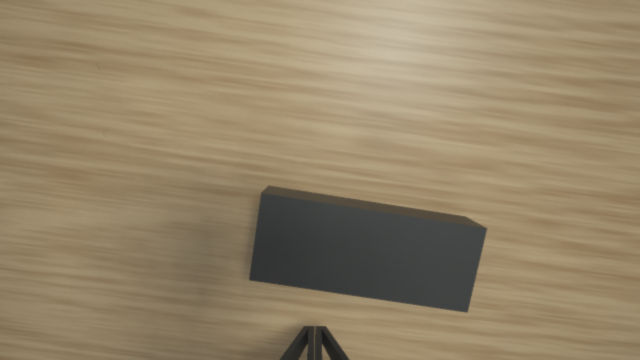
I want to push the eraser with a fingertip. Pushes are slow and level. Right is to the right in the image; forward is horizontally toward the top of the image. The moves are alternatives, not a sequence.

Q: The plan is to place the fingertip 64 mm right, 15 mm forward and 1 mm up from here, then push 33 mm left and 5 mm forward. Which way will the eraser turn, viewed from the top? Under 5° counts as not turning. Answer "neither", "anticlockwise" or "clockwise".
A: neither

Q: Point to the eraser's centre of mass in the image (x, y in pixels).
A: [363, 246]

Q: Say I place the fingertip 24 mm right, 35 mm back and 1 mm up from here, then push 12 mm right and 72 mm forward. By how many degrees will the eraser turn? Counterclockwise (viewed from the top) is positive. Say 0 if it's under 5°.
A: 42

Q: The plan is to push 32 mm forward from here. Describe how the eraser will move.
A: It slides, and turns clockwise by about 30° (seen from above).

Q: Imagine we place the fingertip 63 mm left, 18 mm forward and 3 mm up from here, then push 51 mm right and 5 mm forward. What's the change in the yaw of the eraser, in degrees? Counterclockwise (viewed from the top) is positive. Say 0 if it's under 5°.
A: 0

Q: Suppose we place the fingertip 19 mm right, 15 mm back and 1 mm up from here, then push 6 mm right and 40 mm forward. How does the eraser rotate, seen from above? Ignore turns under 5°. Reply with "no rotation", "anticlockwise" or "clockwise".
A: anticlockwise

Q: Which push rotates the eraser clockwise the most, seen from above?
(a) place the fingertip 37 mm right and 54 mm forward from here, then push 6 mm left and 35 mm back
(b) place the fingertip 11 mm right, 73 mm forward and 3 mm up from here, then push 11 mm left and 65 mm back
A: (a)

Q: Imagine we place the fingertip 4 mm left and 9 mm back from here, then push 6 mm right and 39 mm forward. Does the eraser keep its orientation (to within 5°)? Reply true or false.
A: false

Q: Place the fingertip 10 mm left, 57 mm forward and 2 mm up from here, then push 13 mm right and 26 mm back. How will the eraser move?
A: It slides, and turns counterclockwise by about 15° (seen from above).

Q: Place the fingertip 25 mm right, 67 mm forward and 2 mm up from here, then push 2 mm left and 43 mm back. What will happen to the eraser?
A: It slides, and turns clockwise by about 25° (seen from above).

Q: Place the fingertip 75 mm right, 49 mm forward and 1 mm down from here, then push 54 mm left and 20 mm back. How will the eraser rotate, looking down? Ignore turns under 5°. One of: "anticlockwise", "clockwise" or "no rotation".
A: clockwise

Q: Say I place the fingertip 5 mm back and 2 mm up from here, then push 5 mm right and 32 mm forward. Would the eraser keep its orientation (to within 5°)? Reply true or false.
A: false
